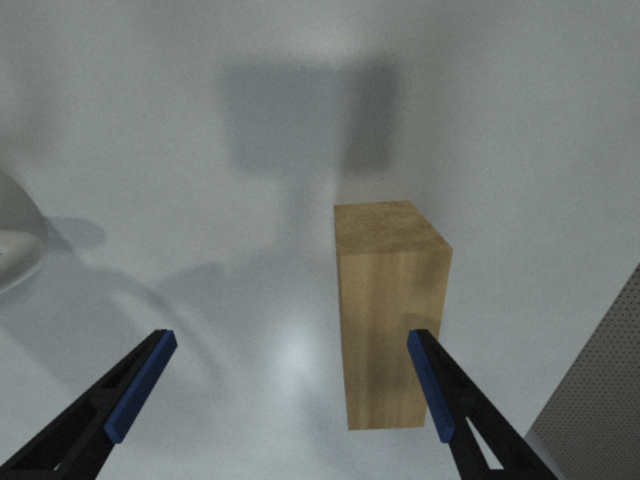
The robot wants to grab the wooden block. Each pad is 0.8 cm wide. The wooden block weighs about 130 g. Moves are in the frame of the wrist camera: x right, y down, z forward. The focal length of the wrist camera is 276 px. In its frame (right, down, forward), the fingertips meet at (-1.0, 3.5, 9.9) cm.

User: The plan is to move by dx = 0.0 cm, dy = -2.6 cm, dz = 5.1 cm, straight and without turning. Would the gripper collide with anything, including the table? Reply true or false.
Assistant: true

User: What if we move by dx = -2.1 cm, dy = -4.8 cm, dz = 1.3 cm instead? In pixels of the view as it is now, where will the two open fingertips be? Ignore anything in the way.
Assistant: (140, 208) and (345, 208)

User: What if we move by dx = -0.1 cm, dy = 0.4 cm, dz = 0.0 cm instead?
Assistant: (172, 347) and (403, 346)

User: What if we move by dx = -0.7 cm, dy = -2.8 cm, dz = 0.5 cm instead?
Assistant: (166, 259) and (385, 259)

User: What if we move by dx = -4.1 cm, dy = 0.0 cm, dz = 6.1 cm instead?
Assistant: (161, 300) and (303, 299)

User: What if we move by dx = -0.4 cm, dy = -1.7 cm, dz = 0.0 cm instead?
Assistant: (164, 289) and (395, 289)

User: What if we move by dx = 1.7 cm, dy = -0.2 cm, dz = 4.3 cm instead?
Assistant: (253, 303) and (415, 303)

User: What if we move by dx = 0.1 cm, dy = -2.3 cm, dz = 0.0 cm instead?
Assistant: (180, 272) and (411, 272)
